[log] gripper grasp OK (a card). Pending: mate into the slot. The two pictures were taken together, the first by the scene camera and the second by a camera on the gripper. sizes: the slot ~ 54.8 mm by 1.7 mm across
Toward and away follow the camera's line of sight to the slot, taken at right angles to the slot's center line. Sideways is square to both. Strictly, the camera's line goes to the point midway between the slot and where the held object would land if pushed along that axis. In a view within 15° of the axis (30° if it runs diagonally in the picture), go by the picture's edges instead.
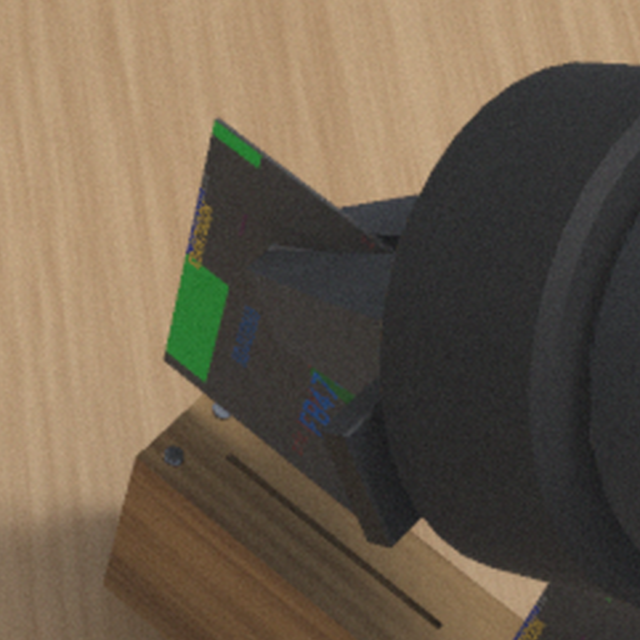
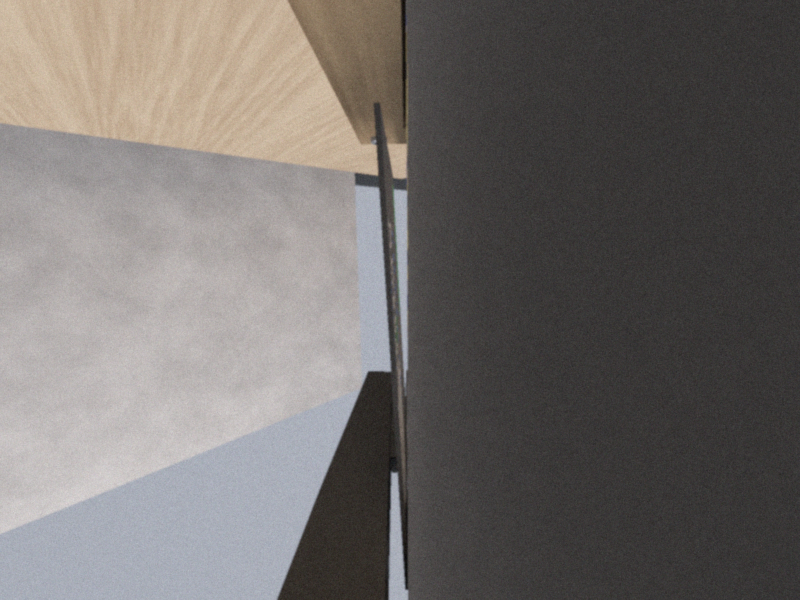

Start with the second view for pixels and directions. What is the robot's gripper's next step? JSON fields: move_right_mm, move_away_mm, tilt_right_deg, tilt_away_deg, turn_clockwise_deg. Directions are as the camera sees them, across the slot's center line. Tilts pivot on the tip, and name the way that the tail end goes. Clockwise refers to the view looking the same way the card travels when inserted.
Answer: {"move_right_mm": 3.9, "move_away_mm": -22.7, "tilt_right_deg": -3, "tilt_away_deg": 0, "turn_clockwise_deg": 0}
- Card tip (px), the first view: [265, 441]
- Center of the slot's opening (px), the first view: [332, 539]
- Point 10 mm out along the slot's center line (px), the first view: [342, 516]
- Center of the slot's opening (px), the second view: [407, 67]
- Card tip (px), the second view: [386, 151]
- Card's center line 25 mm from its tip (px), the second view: [393, 262]
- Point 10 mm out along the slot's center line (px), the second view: [408, 140]
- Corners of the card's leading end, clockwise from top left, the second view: [374, 106], [380, 105], [392, 173], [389, 173]
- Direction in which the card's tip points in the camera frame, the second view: [-0.05, -0.98, -0.20]
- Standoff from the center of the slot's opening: 6.2 mm
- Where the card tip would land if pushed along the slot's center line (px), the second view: [386, 121]
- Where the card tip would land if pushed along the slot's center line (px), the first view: [260, 455]

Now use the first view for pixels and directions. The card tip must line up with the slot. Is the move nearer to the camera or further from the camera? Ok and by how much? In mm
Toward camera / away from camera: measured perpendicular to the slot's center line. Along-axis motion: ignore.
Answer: 12.5 mm nearer

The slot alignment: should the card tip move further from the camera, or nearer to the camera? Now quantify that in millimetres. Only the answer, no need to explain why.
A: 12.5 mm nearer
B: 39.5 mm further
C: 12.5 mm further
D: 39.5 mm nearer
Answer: A

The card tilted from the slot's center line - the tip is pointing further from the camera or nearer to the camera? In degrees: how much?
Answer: 3 deg further

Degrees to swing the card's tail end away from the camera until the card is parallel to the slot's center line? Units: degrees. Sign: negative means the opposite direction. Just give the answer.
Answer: 3
